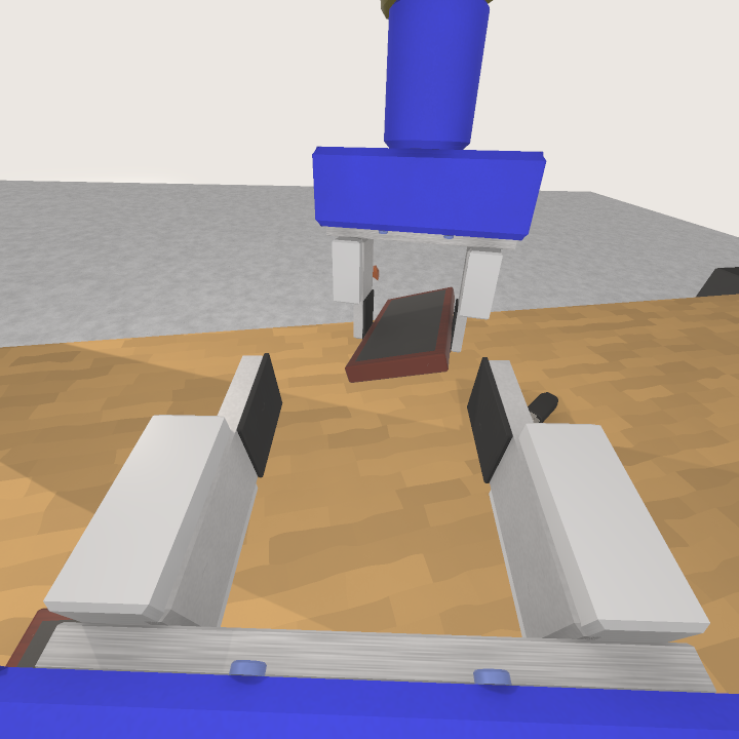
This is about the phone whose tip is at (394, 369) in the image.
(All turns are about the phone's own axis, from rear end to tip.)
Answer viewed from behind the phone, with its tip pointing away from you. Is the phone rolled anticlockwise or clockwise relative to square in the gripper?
clockwise

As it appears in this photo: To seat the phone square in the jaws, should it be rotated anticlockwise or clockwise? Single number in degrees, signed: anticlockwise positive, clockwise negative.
-18

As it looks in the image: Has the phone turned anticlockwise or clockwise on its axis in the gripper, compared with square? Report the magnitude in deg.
anticlockwise, 18°

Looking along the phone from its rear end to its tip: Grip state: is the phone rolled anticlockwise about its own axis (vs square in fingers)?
no
